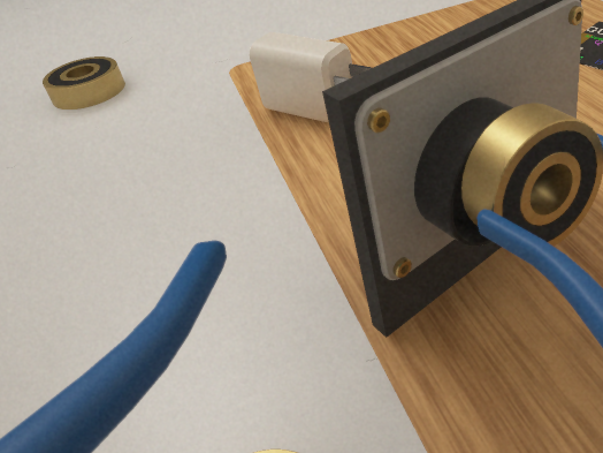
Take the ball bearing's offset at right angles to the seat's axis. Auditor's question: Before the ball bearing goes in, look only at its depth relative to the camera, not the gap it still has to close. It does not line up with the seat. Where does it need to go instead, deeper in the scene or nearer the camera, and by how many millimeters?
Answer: Deeper in the scene, 5.7 mm

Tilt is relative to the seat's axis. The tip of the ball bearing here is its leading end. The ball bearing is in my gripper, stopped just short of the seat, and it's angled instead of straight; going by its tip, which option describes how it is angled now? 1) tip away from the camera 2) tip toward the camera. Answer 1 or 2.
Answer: 1

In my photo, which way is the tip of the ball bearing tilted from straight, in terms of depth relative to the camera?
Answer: Away from the camera

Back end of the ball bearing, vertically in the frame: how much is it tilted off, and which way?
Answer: 3°, down

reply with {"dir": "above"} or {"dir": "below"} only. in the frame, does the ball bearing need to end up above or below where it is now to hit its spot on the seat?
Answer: {"dir": "below"}
